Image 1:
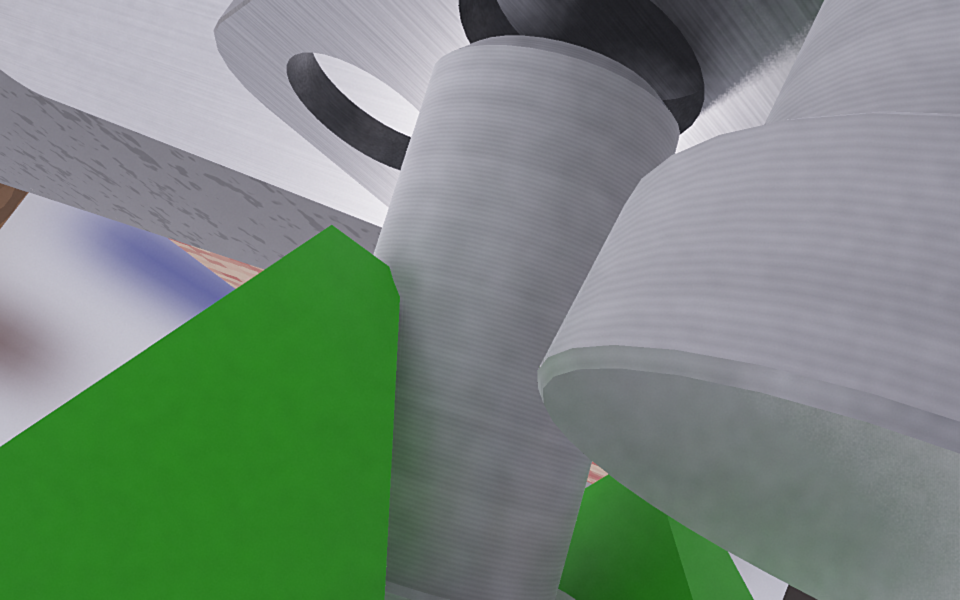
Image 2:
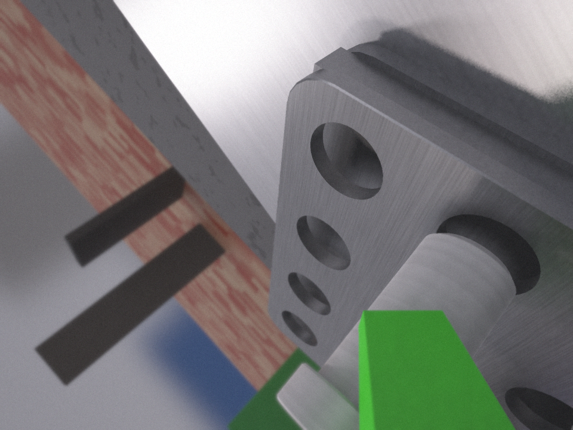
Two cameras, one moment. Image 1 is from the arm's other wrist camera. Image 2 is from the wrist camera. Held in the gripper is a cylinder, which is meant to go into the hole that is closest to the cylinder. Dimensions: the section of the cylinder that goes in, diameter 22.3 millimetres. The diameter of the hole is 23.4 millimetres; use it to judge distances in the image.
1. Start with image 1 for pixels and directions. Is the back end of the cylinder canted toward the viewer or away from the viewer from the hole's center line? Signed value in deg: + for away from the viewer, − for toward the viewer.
7

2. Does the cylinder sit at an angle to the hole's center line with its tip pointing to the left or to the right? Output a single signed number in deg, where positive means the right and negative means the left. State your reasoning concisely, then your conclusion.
Tip at (559, 90)
30 mm back along its center line: (462, 419)
If it were straight, that would be at (388, 384)
The difference has a component of 83.4 px to the right
At about 12.38 px/mm, that's 83.4 / 12.38 = 6.7 mm
Its back end leans asin(6.7 / 30) = 13° that way, so its tip points to the left
Answer: -13

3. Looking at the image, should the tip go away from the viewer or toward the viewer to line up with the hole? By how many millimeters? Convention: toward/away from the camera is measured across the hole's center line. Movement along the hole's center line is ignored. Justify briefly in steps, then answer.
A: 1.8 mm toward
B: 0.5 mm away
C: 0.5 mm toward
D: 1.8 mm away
Image 1: tip at (559, 90), hole at (576, 58)
Image 2: tip at (471, 261), hole at (483, 256)
Let g be the gap along the axis, d the offset away from image 1's camera, and s the offset to the right in image 1
s ≈ 0.2 mm
In image 1 it looks 3.0 mm out along the axis: 0.84 g + 0.55 d = 3.0
In image 2 it looks -1.6 mm across the axis (right is positive): -0.91 d + 0.41 s = -1.6
Solving: g = 2.4 mm, d = 1.8 mm
Answer: A
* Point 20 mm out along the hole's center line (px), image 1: (466, 246)
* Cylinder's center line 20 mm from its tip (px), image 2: (420, 329)
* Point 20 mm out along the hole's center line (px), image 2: (440, 316)
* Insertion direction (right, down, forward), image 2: [0.67, -0.57, 0.48]
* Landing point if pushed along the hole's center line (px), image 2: (475, 254)
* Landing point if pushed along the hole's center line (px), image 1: (571, 69)

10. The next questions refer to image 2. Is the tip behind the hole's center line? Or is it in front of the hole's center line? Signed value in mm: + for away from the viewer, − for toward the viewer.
0.9

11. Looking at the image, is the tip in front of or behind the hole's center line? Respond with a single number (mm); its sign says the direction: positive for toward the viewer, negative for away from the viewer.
-0.9
